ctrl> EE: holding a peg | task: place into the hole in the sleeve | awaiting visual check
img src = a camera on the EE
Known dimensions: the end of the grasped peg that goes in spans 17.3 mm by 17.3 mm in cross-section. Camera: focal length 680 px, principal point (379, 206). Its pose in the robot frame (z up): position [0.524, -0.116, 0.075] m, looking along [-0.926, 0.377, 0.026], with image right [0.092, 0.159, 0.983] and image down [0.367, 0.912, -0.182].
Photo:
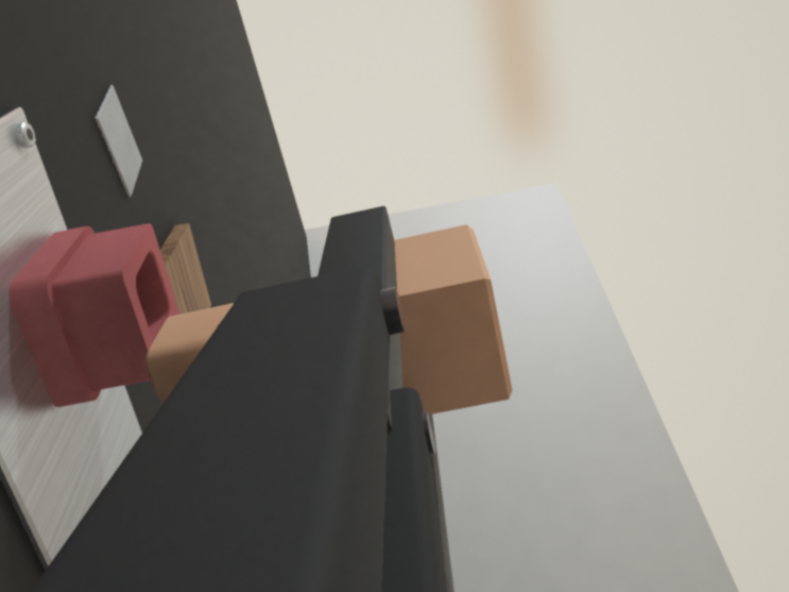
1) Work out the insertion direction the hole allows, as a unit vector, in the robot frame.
[0.00, 0.00, -1.00]
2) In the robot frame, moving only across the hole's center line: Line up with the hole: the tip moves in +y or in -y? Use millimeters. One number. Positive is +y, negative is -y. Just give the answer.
-3.0
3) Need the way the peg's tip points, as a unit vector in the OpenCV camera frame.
[-0.97, 0.21, 0.08]
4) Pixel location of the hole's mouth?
(154, 297)
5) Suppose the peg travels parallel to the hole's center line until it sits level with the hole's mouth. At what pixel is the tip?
(129, 379)
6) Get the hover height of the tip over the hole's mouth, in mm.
8.0
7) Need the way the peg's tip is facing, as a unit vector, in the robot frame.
[-0.08, 0.07, -0.99]
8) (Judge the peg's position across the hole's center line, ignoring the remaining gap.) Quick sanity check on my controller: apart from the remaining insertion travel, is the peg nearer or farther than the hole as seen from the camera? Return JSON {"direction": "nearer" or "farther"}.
{"direction": "nearer"}
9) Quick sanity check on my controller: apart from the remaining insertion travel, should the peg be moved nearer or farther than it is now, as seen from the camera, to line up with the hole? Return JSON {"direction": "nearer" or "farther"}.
{"direction": "farther"}
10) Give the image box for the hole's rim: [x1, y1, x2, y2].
[133, 247, 172, 351]
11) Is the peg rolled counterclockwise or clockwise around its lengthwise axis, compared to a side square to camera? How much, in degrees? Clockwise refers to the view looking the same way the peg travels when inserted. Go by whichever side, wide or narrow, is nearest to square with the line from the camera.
29.5° counterclockwise
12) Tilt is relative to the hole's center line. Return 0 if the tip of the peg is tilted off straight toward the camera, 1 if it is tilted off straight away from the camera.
1
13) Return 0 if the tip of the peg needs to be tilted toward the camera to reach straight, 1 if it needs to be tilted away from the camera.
0
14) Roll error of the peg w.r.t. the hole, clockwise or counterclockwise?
clockwise
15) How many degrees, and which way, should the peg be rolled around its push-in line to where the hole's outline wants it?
2.6° counterclockwise.
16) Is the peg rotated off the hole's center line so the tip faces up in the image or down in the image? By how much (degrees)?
1.1° down
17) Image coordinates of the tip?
(170, 371)
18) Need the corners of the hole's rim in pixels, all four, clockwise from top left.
(152, 247), (172, 311), (157, 351), (133, 282)
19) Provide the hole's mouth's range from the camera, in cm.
16.5 cm
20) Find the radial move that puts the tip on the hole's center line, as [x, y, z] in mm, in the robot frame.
[-27.0, -3.0, 0.0]
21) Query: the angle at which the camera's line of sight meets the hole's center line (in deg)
72.3
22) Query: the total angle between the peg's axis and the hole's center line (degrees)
6.2
